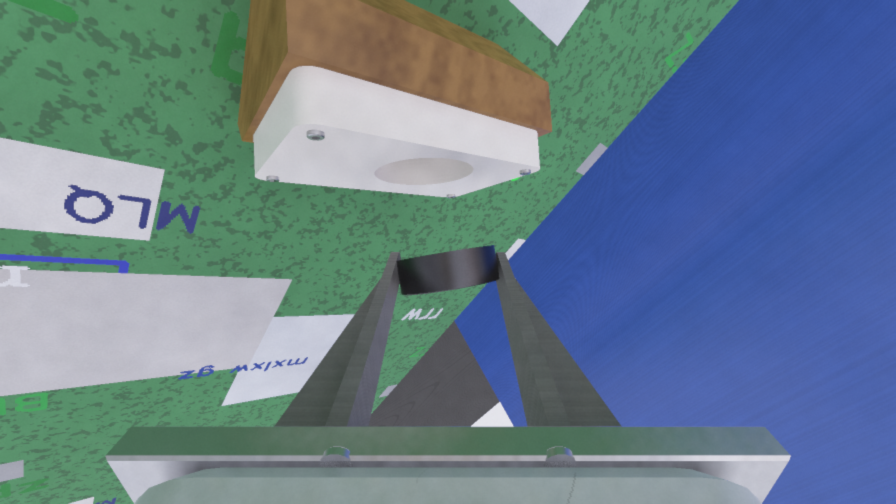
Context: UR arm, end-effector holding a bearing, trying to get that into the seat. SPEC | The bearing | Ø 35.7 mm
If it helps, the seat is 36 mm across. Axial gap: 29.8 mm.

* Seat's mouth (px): (424, 173)
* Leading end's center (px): (445, 253)
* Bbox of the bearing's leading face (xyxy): [396, 245, 493, 261]
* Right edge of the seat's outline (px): (473, 170)
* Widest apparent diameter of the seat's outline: 99 px
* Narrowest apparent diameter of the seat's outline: 27 px
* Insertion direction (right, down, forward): [-0.06, -1.00, 0.05]
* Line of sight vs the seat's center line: 75°
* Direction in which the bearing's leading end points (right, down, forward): [-0.16, -0.99, 0.03]

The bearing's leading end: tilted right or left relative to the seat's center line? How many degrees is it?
Left, 6°

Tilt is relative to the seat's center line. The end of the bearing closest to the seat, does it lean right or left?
It leans left.
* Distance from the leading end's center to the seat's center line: 6 mm
